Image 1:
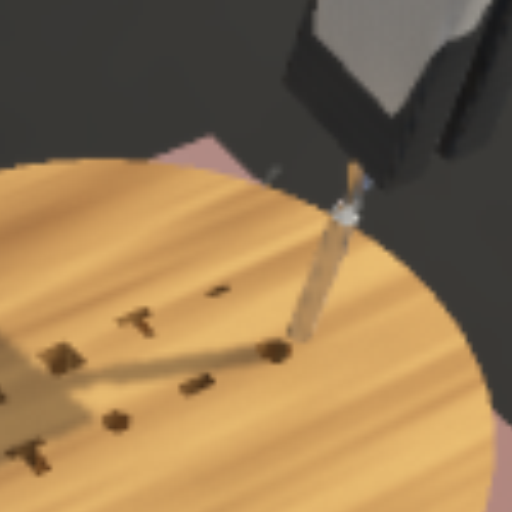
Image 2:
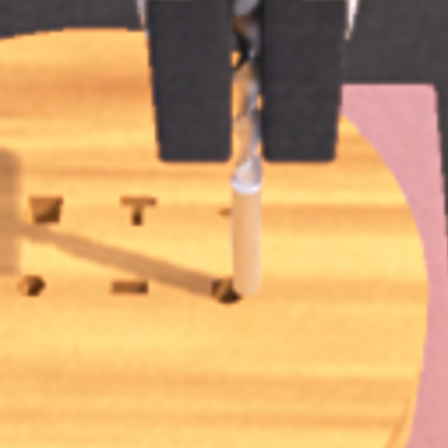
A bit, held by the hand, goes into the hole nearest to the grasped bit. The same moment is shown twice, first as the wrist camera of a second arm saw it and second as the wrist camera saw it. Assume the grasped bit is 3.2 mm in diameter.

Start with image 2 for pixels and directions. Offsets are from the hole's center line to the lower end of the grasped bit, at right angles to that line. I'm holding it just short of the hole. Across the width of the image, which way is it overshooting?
To the right.
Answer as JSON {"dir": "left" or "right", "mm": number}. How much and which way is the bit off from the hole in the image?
{"dir": "right", "mm": 2.2}
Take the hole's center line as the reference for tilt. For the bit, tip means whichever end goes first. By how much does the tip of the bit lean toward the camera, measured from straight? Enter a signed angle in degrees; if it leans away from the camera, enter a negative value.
-8°
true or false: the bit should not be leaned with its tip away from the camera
true
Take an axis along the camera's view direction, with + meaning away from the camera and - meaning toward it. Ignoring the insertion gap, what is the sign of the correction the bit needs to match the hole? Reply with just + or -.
+
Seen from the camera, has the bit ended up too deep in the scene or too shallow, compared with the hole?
Too shallow
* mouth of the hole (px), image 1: (274, 349)
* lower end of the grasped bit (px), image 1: (299, 333)
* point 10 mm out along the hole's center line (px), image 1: (284, 290)
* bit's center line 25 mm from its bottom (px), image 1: (350, 198)
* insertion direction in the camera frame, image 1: [-0.13, 0.83, 0.54]
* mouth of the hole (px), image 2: (227, 289)
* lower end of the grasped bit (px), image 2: (246, 285)
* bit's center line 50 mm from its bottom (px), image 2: (246, 5)
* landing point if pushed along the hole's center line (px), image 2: (246, 300)
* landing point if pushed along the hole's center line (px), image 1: (296, 350)
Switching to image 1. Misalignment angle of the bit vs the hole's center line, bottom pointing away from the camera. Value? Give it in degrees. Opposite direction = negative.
5
